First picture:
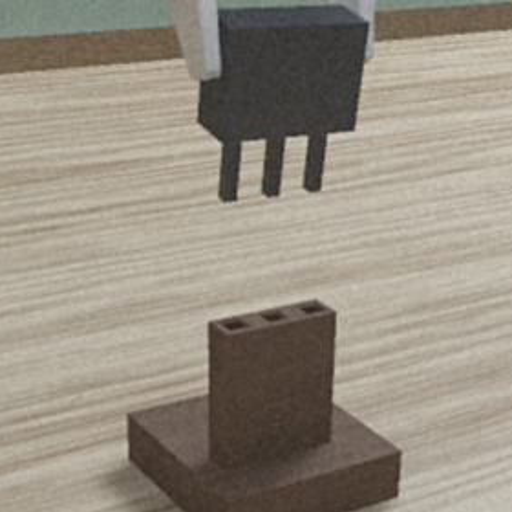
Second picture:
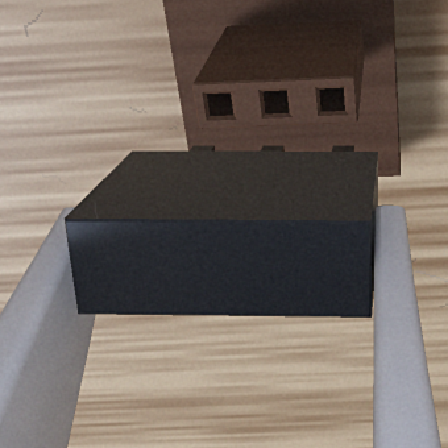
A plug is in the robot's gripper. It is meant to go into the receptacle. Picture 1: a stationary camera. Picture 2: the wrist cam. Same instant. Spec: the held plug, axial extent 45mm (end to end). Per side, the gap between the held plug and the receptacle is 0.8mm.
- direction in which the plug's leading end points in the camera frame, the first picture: [-0.16, 0.82, 0.55]
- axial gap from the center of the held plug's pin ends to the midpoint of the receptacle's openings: 35.7 mm
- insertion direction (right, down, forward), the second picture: [0.02, -0.47, 0.88]
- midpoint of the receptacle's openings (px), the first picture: (273, 315)
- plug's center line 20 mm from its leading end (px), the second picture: (254, 196)
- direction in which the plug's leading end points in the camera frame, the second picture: [0.04, -0.35, 0.94]
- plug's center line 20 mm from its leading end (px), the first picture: (278, 118)
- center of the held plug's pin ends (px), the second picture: (274, 155)
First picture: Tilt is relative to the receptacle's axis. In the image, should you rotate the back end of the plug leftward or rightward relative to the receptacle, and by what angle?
Leftward, 4°
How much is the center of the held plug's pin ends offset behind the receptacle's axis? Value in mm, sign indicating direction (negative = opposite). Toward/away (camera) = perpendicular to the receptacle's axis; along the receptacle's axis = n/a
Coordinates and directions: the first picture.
-6.4
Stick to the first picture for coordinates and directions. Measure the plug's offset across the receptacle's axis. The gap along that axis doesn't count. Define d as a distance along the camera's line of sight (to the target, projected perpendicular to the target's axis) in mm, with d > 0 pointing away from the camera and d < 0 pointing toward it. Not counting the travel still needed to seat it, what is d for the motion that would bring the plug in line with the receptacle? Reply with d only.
6.4
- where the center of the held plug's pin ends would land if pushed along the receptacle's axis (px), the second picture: (295, 81)
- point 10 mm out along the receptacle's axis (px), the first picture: (274, 280)
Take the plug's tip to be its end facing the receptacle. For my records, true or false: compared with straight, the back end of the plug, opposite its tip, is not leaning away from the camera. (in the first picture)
True
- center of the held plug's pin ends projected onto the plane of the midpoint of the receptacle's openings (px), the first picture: (267, 325)
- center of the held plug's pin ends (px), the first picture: (270, 194)
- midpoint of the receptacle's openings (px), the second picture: (275, 103)
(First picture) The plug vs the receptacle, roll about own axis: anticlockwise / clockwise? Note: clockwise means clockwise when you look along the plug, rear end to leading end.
clockwise
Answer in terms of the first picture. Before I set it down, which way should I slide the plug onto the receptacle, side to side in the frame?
Right
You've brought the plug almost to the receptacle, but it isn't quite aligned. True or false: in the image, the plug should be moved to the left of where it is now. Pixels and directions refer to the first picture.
False
